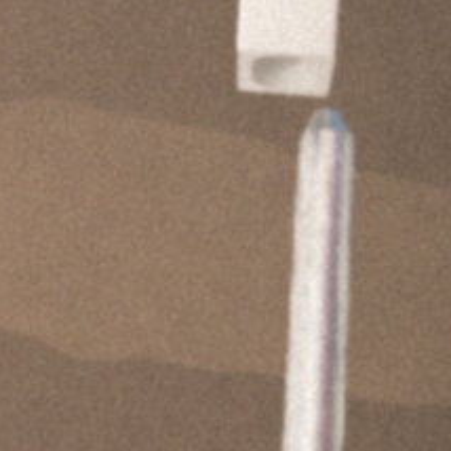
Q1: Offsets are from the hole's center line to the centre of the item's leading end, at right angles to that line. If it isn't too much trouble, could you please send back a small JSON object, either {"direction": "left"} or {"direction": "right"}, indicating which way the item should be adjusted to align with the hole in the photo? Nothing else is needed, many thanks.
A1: {"direction": "left"}
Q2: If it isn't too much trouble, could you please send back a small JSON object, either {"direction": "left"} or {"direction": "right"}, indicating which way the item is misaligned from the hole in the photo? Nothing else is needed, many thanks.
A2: {"direction": "right"}
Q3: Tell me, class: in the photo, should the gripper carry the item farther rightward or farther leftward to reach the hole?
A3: It should carry it farther leftward.
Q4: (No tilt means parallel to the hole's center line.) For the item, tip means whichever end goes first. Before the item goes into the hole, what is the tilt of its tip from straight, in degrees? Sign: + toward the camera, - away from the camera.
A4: -15°
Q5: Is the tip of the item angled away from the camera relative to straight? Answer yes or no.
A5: yes
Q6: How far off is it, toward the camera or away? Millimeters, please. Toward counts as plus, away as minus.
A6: -5 mm
